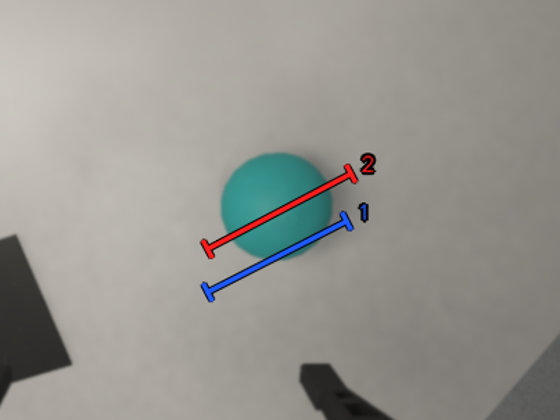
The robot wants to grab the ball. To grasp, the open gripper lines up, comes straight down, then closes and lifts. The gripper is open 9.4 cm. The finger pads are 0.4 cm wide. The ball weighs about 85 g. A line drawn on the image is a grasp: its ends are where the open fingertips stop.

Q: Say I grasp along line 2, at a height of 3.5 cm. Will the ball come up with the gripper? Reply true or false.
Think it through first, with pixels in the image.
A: Open fingertips: [207, 249] and [351, 173]
Way in: clear.
The fingers overlap it by 3.0 cm from their tips.
Width at the pads: 6.4 cm
Once gripped, the pads press on it about 10° from head-on.
Weight: about 85 g
Center of mass: [274, 206], 0.3 cm horizontally from the middle of where it's gripped
The pads can hold that.
Answer: true
